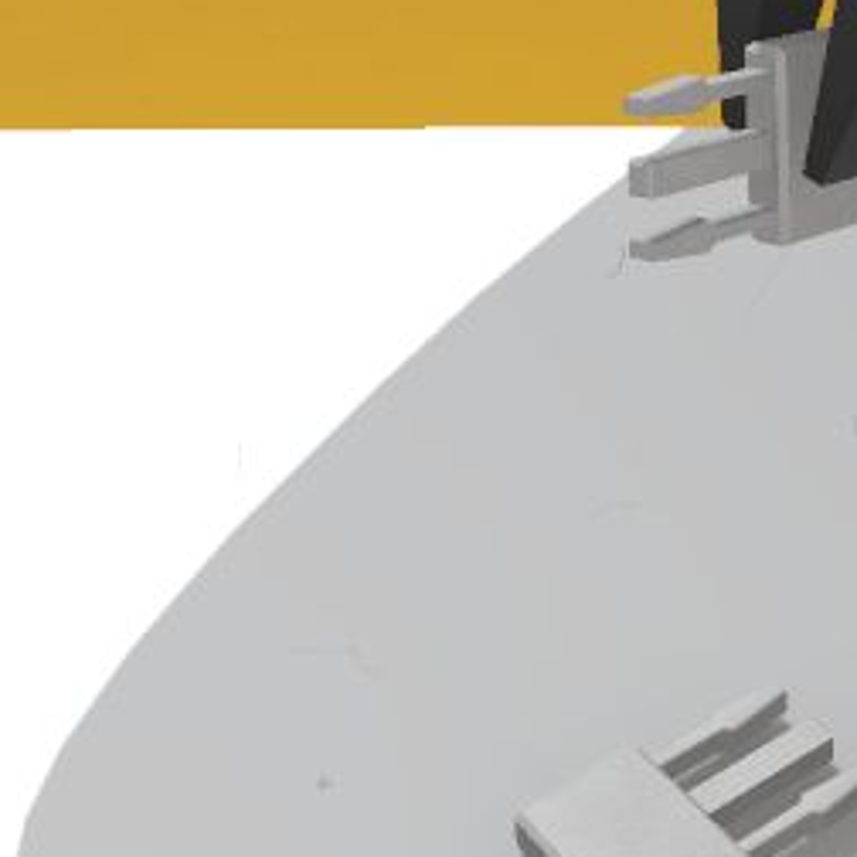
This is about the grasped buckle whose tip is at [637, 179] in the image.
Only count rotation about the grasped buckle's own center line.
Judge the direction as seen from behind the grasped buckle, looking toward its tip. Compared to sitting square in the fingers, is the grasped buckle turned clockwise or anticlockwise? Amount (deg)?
19 degrees clockwise
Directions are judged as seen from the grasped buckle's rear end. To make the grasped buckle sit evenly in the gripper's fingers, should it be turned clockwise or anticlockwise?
Anticlockwise
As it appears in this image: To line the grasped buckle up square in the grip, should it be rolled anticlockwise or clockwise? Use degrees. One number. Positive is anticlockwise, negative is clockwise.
-19
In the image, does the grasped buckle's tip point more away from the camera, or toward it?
Toward
